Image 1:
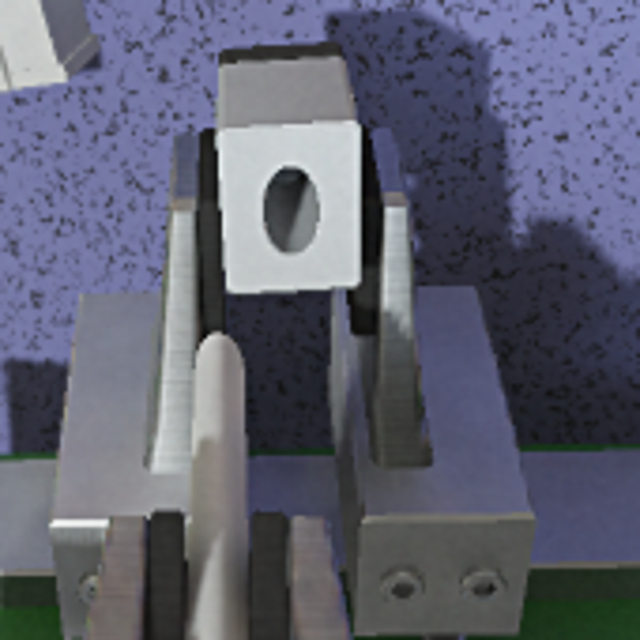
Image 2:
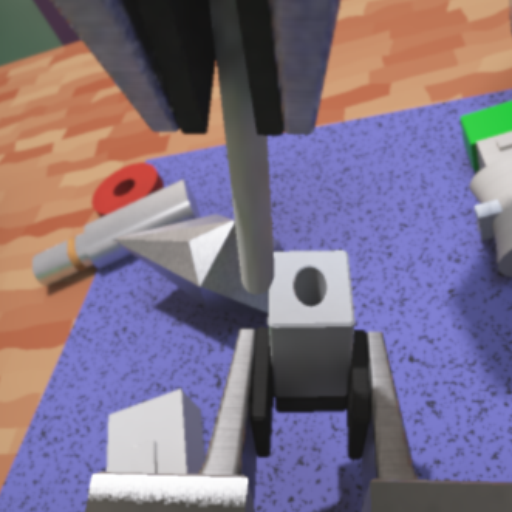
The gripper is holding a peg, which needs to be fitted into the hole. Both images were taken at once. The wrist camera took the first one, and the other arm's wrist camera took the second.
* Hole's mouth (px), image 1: (291,212)
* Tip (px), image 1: (219,370)
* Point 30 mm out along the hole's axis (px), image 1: (308,386)
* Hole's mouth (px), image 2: (310,285)
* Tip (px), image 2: (258,274)
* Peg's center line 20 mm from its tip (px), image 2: (245,129)
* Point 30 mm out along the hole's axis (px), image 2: (311,95)
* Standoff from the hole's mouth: 11 mm
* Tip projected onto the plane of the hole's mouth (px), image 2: (263,332)
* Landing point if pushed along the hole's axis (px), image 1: (220,309)
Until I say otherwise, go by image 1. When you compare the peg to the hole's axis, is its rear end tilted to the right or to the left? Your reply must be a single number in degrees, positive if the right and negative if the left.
0
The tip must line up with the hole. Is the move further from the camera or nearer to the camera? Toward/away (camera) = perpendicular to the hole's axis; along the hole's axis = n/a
Nearer
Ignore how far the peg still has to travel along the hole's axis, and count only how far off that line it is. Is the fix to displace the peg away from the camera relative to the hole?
No
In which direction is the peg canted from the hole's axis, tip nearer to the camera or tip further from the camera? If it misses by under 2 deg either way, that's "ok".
ok
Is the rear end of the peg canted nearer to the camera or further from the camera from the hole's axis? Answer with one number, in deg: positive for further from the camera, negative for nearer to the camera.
0
